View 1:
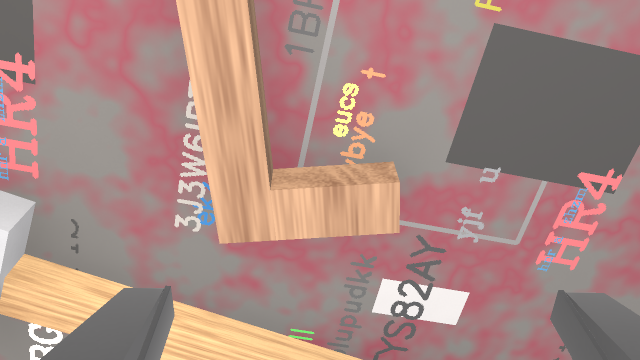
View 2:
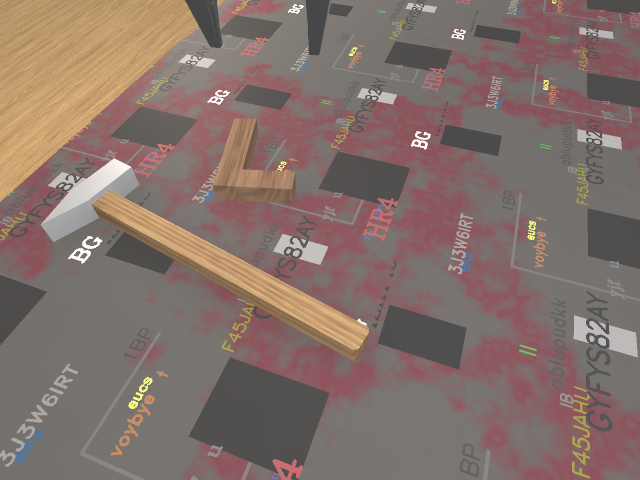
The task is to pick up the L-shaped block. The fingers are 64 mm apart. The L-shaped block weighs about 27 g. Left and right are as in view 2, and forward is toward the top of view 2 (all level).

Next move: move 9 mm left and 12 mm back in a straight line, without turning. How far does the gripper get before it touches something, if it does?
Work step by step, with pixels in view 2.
Path of the gripper's tip: (265, 49) to (250, 58)
Height above the table: 107 mm to 107 mm
Nothing is in the way.
Answer: All the way
